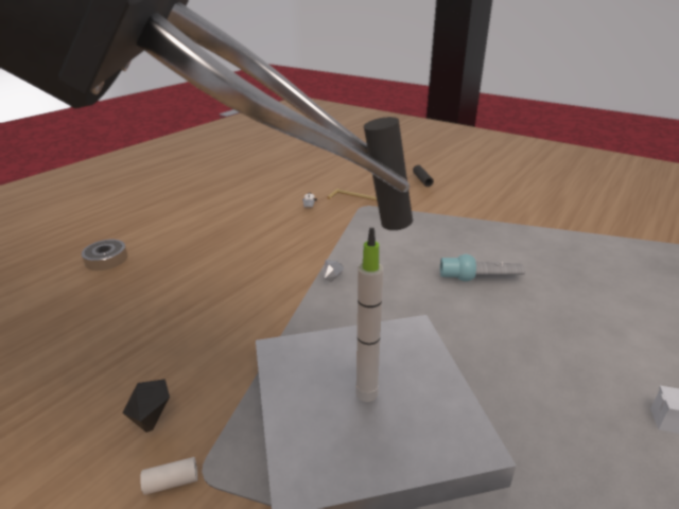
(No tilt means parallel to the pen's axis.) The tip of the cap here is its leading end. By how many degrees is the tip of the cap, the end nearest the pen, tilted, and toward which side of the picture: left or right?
11° to the right
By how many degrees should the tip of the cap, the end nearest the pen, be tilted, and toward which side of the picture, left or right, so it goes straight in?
11° to the left
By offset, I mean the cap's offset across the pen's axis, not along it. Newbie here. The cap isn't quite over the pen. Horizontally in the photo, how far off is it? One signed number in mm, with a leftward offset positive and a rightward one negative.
-10.7 mm
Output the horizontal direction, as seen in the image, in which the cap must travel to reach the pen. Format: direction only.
left
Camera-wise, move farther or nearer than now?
Farther
